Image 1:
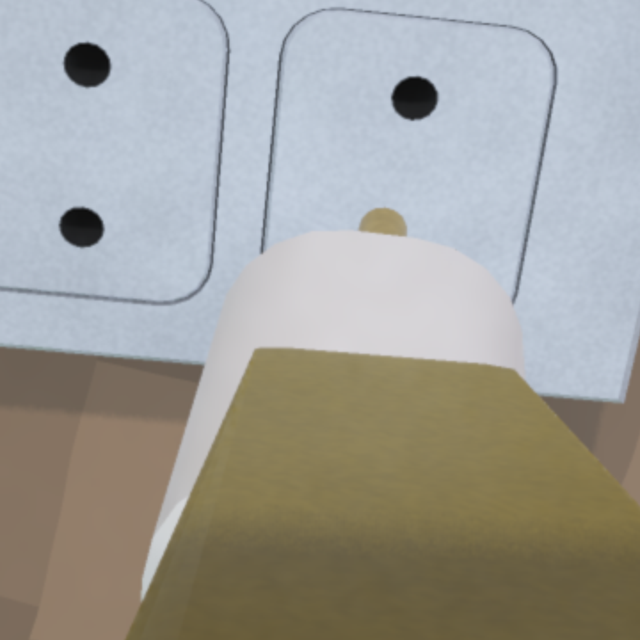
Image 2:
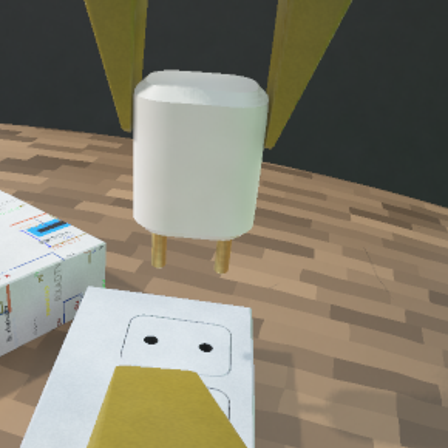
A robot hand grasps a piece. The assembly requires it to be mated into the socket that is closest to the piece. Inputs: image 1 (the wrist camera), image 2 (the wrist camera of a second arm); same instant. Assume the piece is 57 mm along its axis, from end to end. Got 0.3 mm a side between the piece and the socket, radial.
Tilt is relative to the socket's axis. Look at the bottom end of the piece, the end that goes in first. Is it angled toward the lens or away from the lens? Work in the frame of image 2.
away
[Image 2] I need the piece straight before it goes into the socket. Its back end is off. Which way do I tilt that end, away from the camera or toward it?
Away from the camera.
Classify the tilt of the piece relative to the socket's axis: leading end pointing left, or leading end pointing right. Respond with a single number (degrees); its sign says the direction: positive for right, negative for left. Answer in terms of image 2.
2
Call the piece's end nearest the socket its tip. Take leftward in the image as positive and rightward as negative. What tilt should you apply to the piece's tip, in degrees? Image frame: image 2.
2°
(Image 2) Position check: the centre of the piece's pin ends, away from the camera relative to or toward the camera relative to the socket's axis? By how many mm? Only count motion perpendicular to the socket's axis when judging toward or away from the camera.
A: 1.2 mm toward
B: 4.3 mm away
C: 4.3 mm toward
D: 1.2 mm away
C
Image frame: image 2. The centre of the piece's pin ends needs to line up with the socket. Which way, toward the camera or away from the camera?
away
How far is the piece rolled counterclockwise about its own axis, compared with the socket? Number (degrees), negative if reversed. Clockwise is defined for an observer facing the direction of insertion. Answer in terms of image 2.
1
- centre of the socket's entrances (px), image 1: [403, 179]
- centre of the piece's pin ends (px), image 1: [371, 321]
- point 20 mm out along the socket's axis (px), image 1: [411, 260]
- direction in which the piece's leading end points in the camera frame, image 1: [0.07, -0.47, 0.88]
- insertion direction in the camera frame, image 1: [-0.01, -0.51, 0.86]
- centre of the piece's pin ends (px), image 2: [189, 267]
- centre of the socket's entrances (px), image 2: [178, 343]
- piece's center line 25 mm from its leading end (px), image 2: [195, 193]
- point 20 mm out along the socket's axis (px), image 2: [184, 294]
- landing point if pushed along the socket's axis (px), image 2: [178, 351]
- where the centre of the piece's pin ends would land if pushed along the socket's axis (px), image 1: [364, 180]
